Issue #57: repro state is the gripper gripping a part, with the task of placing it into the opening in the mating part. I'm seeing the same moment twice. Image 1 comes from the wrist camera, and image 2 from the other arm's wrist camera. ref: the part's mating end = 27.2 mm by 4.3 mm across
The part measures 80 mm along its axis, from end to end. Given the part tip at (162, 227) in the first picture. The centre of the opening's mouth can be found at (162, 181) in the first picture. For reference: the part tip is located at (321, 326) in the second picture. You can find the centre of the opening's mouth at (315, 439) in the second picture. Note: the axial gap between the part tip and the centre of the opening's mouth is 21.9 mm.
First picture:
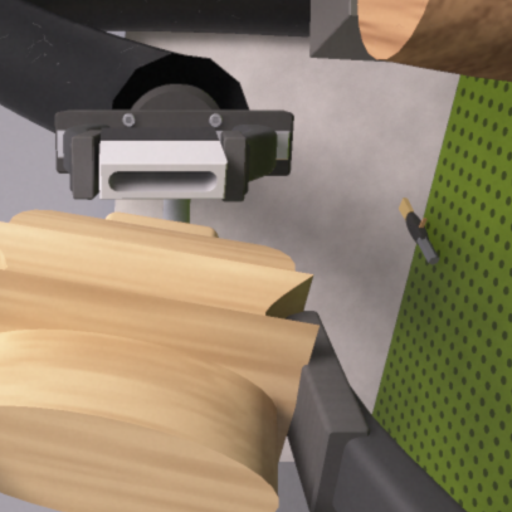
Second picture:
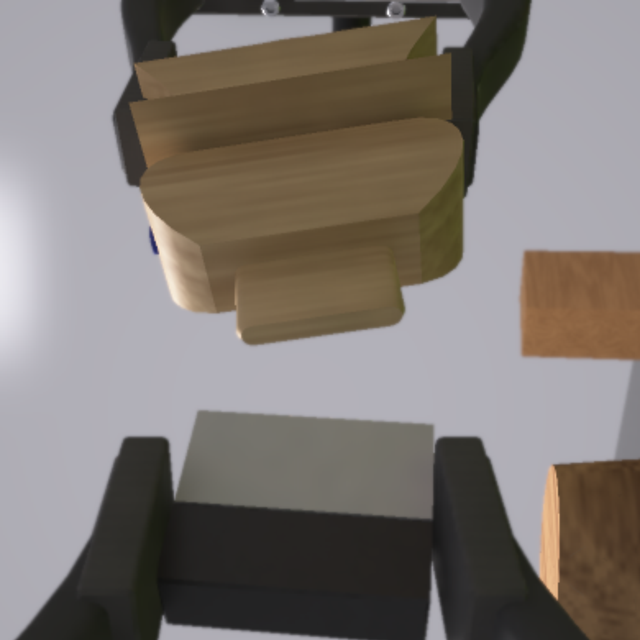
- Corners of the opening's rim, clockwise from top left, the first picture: (109, 171), (217, 170), (215, 191), (109, 191)
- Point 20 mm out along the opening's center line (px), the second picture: (328, 347)
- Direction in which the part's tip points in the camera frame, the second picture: [0.07, 0.72, -0.69]
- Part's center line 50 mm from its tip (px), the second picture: (300, 158)
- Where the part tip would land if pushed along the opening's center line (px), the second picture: (306, 426)

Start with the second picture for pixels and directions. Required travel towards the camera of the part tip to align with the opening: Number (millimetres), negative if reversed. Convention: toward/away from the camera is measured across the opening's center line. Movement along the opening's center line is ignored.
-2.5

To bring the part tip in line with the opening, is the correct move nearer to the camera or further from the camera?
Further
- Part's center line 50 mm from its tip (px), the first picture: (127, 347)

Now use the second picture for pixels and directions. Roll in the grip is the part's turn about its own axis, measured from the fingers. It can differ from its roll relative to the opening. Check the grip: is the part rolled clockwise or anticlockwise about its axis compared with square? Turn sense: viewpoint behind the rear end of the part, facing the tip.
Clockwise

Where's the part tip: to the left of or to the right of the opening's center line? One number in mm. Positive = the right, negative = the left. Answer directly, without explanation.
-1.6

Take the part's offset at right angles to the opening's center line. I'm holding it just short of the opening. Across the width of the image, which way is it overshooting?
To the left.
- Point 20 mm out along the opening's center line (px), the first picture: (167, 213)
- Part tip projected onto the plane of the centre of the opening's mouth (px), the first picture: (157, 190)

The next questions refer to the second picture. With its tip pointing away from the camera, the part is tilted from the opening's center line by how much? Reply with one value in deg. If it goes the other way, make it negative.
-1

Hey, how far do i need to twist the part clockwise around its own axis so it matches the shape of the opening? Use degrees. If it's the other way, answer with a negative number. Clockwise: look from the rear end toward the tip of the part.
-6
